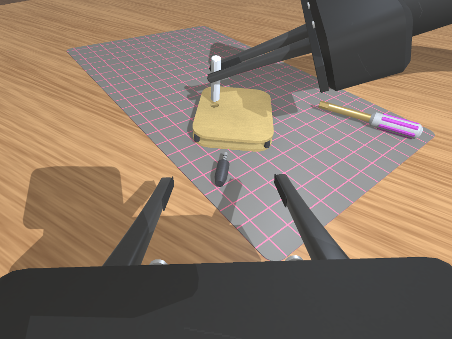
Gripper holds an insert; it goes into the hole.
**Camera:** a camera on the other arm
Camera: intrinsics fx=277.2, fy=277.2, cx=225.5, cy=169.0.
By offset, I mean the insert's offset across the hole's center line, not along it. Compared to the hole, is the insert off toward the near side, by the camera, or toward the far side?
Toward the far side, 6.3 mm.
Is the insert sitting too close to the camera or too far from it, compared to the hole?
Too far
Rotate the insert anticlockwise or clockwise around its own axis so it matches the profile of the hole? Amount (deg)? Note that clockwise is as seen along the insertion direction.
Unclear from this view: probably between 27.0 deg clockwise and 18.0 deg anticlockwise. I'd look again from closer, or from another side.
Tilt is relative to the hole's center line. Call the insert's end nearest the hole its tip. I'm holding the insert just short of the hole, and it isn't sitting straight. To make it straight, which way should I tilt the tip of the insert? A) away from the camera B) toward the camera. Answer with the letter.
B
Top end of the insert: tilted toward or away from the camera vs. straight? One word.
toward
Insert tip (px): [215, 98]
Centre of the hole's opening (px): [214, 105]
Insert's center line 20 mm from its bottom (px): [215, 82]
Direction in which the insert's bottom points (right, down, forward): [-0.05, 0.62, 0.79]
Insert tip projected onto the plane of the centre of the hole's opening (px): [215, 102]
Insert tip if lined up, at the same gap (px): [214, 101]
